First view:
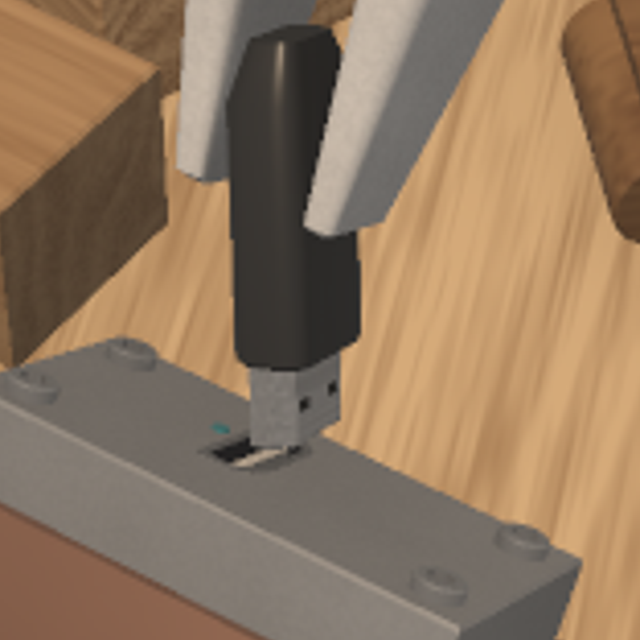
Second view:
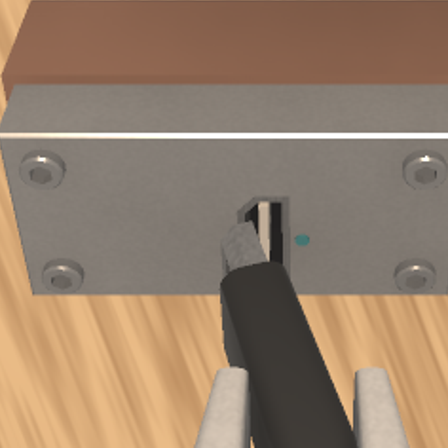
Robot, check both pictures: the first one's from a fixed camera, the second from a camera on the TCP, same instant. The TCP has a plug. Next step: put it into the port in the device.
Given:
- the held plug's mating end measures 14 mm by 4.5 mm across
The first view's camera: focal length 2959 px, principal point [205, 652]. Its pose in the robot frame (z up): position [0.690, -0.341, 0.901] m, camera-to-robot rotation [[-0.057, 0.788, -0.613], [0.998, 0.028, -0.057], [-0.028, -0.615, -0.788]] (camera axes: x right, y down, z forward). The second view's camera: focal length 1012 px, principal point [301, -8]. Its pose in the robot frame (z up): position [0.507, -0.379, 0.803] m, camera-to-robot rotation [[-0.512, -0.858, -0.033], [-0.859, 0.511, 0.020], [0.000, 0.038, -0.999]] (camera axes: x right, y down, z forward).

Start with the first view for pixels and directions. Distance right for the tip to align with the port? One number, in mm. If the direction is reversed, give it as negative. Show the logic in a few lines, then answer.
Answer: Tip at [301, 431], port at [261, 450]
Gap along the axis ≈ 3.6 mm
Pushed straight in, it lands at [291, 462]
Its miss has a component of 32.6 px right
Scale that way ≈ 9.21 px/mm
Offset = 32.6 / 9.21 = 3.5 mm
So: -3.5
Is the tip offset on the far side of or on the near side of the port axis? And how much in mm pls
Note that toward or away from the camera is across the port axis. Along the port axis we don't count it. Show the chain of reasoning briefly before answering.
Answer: The first view: tip at [301, 431], port at [261, 450]
The second view: tip at [237, 262], port at [264, 239]
Let g be the gap along the axis, d the offset away from the first view's camera, and s the offset to the right in the first view
s ≈ 3.5 mm
In the first view it looks 3.1 mm out along the axis: 0.94 g + 0.35 d = 3.1
In the second view it looks -3.5 mm across the axis (right is positive): 0.44 d - 0.9 s = -3.5
Solving: g = 3.6 mm, d = -0.8 mm
So: 0.8 mm to the near side
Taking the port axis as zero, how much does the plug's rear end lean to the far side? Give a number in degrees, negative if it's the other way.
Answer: 1
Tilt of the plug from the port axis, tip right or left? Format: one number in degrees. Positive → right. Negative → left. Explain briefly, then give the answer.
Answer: Tip at [301, 431]
30 mm back along its center line: [293, 155]
If it were straight, that would be at [382, 169]
The difference has a component of 89.5 px left
At about 9.62 px/mm, that's 89.5 / 9.62 = 9.3 mm
Its rear end leans asin(9.3 / 30) = 18° that way, so its tip points right
So: 18
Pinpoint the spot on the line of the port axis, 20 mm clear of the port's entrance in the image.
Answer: [313, 279]
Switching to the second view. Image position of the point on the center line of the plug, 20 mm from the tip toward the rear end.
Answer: [276, 371]
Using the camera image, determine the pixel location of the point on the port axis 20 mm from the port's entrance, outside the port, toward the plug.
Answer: [259, 360]
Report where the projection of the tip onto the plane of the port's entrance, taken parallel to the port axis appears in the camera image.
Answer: [239, 242]
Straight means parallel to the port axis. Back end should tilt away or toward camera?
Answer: away
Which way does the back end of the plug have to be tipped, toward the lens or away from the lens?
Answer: Away from the lens
